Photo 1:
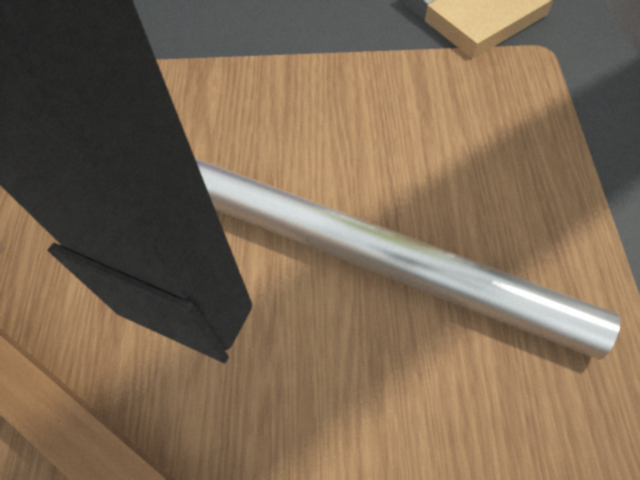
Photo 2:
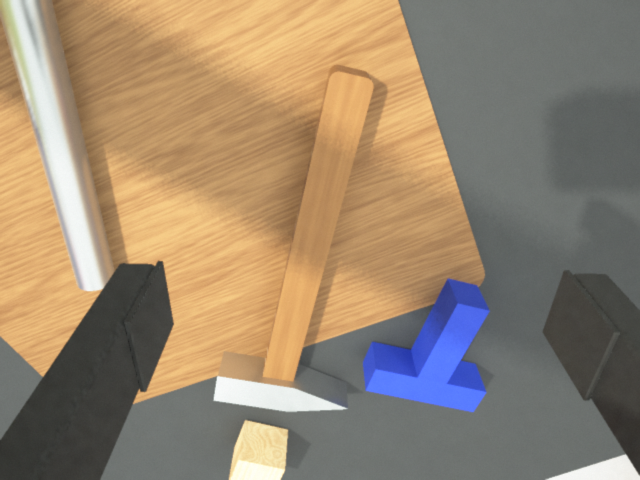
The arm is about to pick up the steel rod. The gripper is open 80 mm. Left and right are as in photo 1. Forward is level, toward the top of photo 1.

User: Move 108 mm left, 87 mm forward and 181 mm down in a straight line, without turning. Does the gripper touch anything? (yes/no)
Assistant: yes
